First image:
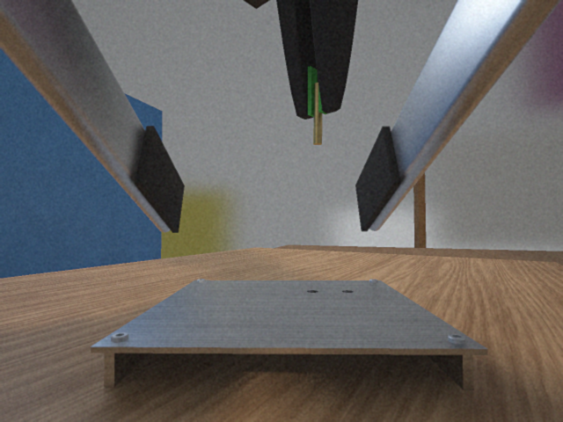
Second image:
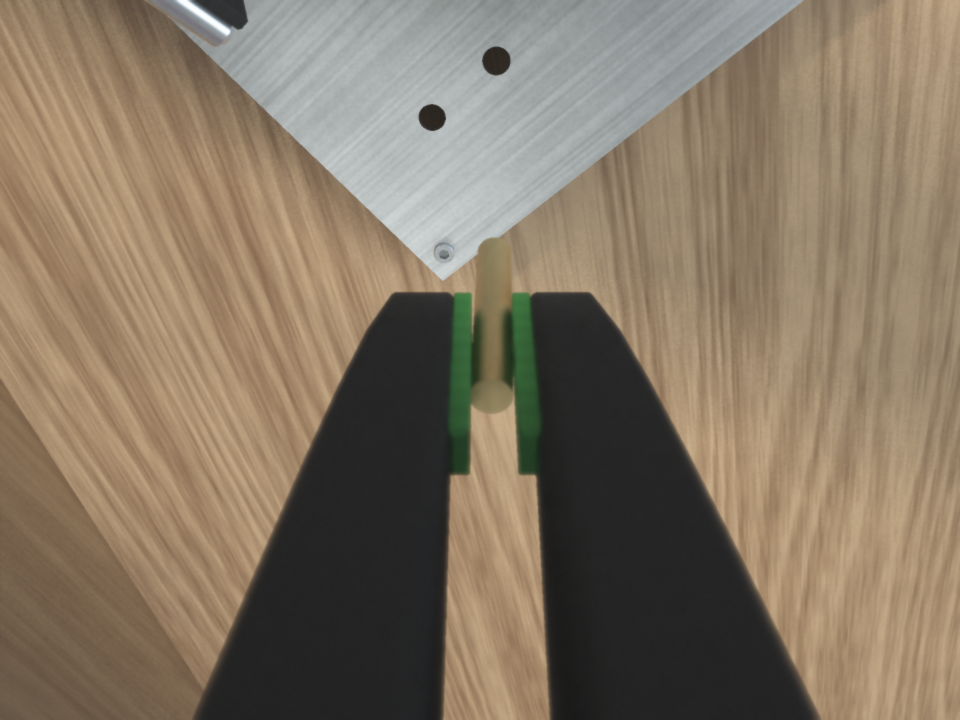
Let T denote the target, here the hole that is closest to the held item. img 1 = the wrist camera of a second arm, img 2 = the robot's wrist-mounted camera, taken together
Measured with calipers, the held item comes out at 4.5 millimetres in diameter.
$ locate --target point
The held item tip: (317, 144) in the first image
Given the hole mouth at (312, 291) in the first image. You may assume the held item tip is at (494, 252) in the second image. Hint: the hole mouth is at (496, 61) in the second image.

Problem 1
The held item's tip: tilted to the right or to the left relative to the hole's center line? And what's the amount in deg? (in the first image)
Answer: Left, 1°

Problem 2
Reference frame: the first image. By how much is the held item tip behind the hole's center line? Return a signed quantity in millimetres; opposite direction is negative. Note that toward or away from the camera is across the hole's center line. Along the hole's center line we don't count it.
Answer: 1.6

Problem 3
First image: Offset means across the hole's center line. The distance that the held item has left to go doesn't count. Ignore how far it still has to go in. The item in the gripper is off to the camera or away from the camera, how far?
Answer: Away from the camera, 1.6 mm.

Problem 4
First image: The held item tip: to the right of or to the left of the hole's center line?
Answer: Right

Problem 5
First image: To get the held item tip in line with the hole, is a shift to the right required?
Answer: No
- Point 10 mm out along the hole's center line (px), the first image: (312, 271)
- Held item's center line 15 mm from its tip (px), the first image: (318, 115)
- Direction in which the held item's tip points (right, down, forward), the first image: [-0.02, 1.00, -0.02]
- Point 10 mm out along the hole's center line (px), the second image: (497, 76)
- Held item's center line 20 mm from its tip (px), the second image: (492, 337)
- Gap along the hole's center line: 74.5 mm
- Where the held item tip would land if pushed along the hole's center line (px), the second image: (489, 76)
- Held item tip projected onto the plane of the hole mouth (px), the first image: (318, 290)
